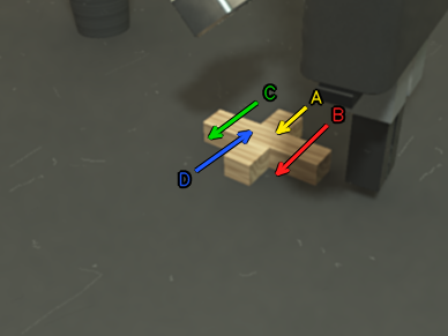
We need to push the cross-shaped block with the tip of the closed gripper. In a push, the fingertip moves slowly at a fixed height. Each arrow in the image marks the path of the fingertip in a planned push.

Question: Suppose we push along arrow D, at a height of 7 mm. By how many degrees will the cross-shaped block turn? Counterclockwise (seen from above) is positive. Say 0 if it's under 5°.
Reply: -17
